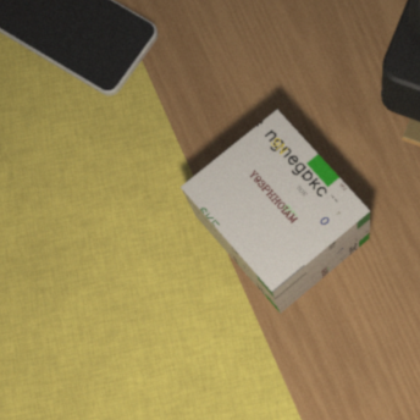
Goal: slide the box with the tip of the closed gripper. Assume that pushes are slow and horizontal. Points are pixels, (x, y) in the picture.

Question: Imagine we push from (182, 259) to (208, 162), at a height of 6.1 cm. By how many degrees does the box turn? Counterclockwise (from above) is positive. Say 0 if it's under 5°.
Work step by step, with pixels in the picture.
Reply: In the picture, it goes mostly up.
The center of mass is at (278, 214). Projected to the push's height, it's at (276, 205).
The push's line passes left of the center of mass.
Pushing up, left of the center of mass, turns it clockwise.
Answer: -29
